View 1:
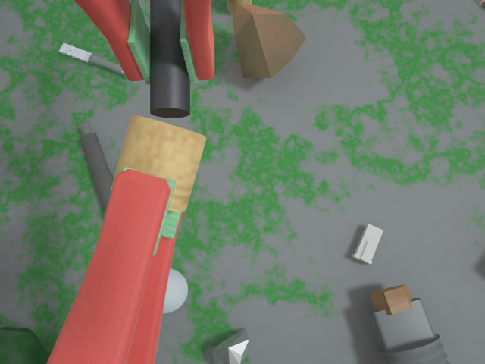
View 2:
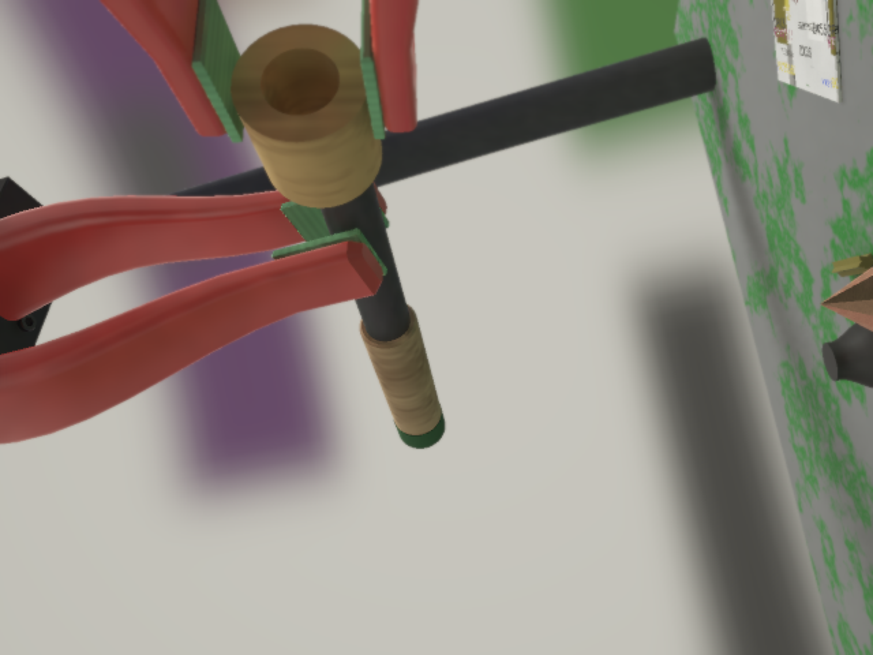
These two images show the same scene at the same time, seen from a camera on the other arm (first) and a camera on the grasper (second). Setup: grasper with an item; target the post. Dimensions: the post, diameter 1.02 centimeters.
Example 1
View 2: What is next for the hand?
Tilt the item's tail end 18° to the far side, pivoting on its leading end. Shift the item 2 mm right and 1 mm to the near side. Then guide it straight on.
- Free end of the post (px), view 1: (170, 113)
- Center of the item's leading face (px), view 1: (170, 126)
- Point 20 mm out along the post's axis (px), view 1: (170, 190)
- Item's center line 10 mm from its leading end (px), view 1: (159, 164)
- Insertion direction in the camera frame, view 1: [-0.02, -1.00, 0.08]
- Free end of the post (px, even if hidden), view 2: (339, 173)
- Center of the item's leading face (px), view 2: (324, 156)
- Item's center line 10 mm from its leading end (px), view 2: (312, 120)
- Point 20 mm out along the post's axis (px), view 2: (306, 71)
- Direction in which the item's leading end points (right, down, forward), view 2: [0.02, 0.30, 0.95]
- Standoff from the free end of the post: 4 mm
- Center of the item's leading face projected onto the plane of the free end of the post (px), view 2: (329, 172)
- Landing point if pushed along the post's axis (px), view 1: (169, 111)

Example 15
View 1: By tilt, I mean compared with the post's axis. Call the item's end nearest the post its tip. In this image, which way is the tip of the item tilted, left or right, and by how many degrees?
Right, 16 degrees
